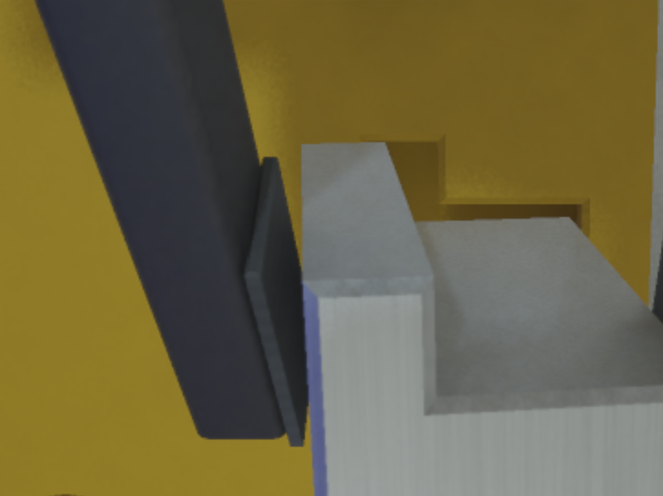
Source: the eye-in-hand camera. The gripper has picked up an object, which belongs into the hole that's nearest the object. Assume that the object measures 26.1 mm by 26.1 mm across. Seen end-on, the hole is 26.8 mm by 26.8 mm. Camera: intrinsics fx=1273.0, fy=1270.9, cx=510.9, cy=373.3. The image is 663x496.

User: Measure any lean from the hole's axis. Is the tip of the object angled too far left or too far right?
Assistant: Too far left
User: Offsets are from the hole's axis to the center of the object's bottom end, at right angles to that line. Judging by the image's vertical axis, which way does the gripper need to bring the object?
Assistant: Down
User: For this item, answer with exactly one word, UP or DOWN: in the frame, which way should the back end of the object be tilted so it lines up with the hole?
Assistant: UP
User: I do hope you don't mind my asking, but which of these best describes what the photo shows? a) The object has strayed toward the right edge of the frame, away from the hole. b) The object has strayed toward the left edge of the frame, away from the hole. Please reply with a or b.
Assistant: b
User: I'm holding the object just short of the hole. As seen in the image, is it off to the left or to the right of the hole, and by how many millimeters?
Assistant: To the left, 3 mm
